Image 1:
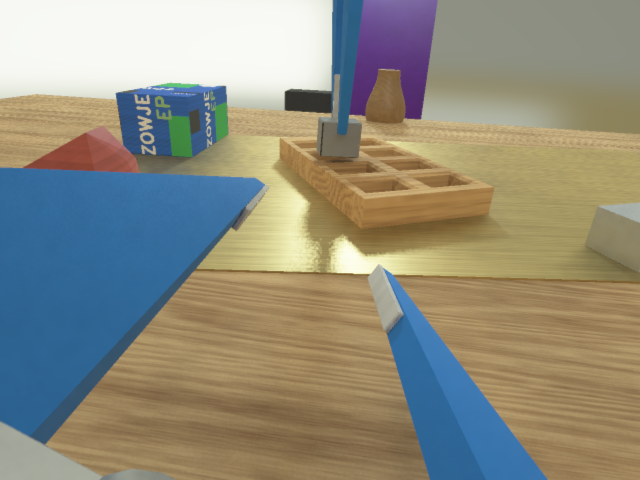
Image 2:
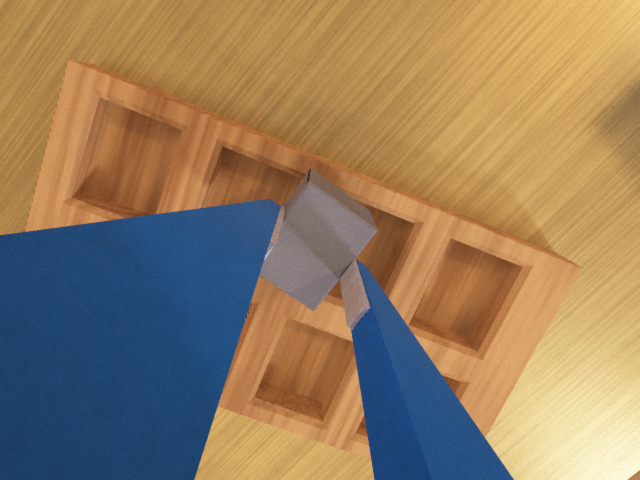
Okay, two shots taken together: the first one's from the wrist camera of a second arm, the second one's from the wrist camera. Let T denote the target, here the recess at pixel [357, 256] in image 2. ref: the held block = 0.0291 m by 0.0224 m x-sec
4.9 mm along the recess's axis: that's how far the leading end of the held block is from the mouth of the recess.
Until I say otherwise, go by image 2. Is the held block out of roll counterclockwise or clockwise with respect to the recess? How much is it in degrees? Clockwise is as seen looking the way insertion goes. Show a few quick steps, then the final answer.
Across its leading end, its midline runs from (285, 206) to (339, 244)
Matched to the recess, that would run from (281, 213) to (343, 238)
So it's rolled about 14° clockwise
So: Clockwise, 14°
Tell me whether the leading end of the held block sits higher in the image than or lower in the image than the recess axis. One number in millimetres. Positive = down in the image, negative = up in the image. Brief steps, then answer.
Leading end at (312, 225), recess at (357, 256)
Gap along the axis ≈ 4.9 mm
Pushed straight in, it lands at (312, 222)
Its miss has a component of 33.6 px up in the image
Scale that way ≈ 2.95 px/mm
Offset = 33.6 / 2.95 = 11.4 mm
So: -11.4
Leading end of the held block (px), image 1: (336, 154)
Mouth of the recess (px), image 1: (333, 154)
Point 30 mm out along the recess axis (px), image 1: (335, 116)
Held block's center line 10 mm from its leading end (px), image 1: (338, 140)
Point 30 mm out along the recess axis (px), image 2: (367, 286)
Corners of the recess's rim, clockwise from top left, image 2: (339, 194), (416, 225), (374, 314), (301, 286)
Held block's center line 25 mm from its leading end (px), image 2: (311, 249)
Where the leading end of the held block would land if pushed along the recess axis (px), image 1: (336, 160)
